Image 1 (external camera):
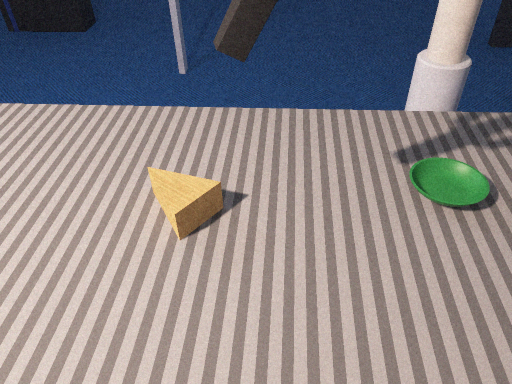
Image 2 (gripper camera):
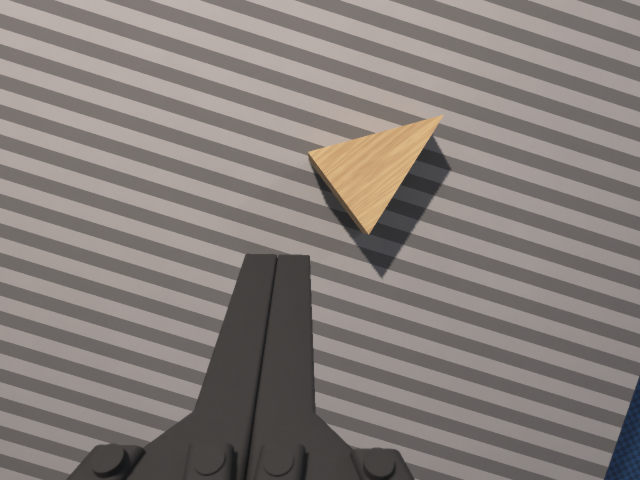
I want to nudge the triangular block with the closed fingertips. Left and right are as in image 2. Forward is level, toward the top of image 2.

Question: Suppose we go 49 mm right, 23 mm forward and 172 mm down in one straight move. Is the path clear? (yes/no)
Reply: no
